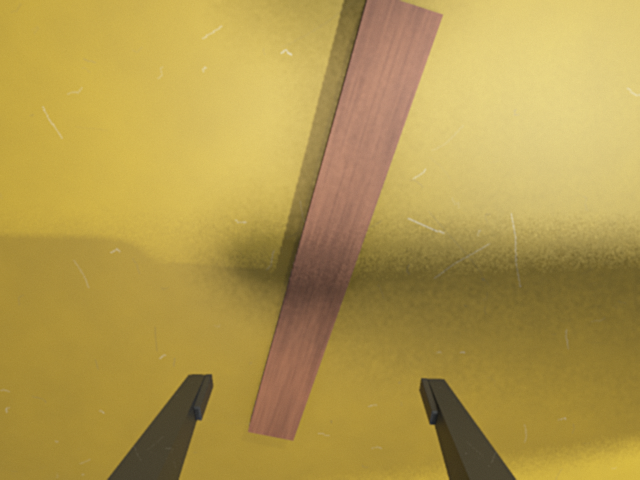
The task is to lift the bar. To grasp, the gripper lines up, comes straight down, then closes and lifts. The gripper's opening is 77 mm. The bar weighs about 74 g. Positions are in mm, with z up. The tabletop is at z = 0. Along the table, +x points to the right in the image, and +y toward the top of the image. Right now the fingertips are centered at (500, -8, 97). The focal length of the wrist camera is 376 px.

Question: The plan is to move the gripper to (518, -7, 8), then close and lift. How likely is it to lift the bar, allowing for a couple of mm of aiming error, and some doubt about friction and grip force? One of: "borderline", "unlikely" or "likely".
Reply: likely

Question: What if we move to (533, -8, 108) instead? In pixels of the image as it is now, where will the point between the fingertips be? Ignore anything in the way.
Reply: (412, 405)

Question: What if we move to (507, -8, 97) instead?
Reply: (336, 381)

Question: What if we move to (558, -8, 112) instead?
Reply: (489, 416)

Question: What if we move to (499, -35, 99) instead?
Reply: (314, 437)

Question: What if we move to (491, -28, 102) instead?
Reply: (293, 429)

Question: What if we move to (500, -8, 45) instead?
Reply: (318, 302)

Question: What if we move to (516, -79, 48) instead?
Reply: (346, 410)
